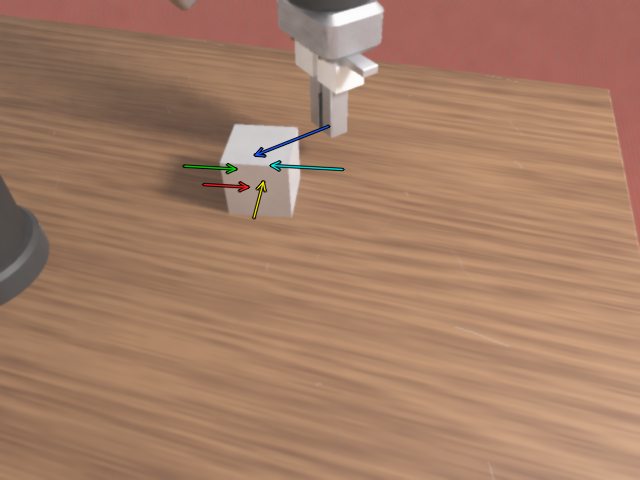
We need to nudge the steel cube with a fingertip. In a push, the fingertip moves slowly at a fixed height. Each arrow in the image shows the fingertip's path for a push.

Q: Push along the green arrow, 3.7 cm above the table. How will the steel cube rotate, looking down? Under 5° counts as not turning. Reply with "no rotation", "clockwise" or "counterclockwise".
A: counterclockwise
